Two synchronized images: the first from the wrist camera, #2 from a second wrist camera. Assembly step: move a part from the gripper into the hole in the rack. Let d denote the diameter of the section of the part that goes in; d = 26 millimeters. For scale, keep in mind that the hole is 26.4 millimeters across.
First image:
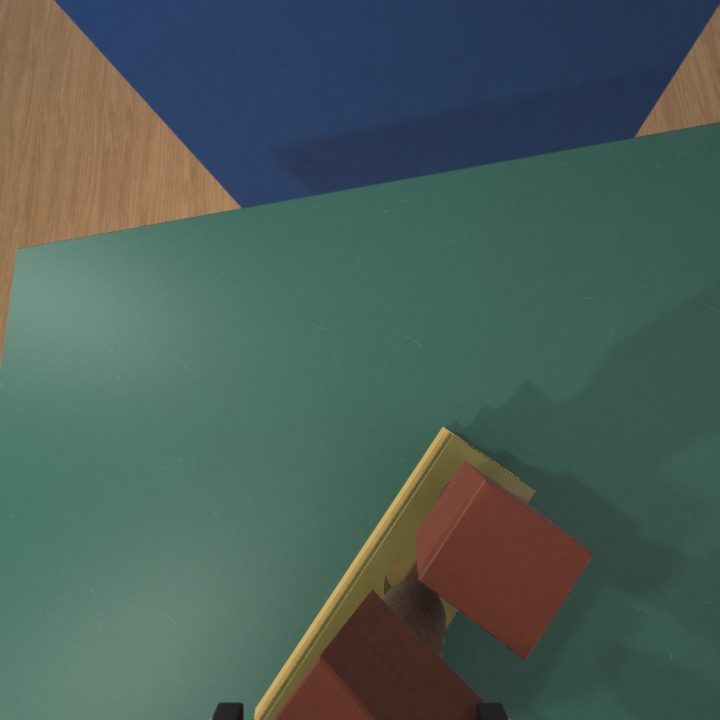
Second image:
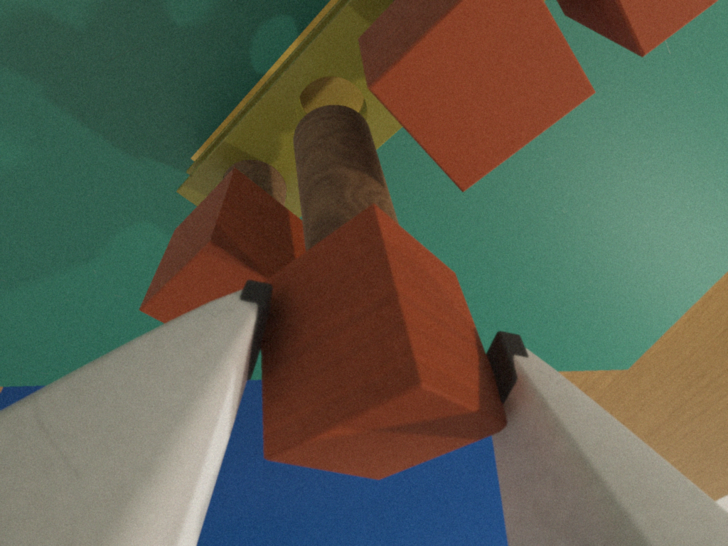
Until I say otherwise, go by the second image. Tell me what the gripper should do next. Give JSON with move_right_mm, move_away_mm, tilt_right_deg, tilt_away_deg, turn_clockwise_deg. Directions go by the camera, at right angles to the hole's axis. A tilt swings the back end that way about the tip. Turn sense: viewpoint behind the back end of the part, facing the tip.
{"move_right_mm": 0.0, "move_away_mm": -0.1, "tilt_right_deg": -6, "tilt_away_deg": -10, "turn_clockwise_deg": 0}
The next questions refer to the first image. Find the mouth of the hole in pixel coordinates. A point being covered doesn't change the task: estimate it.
(412, 589)
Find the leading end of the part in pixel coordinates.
(413, 616)
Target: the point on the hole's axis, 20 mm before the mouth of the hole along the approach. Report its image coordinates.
(413, 611)
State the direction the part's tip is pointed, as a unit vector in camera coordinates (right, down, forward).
[0.26, 0.26, 0.93]
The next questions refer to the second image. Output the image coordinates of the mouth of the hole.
(332, 113)
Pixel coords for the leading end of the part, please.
(332, 140)
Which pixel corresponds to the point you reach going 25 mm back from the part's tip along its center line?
(342, 189)
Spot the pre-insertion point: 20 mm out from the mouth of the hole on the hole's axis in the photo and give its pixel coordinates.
(332, 135)
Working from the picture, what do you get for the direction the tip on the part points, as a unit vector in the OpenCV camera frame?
[-0.16, -0.76, 0.62]
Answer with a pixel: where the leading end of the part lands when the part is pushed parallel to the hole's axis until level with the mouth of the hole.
(332, 113)
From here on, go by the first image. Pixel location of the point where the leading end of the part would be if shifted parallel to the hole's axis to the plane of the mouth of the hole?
(412, 589)
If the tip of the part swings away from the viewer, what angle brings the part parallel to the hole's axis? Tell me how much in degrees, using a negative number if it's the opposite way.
-9
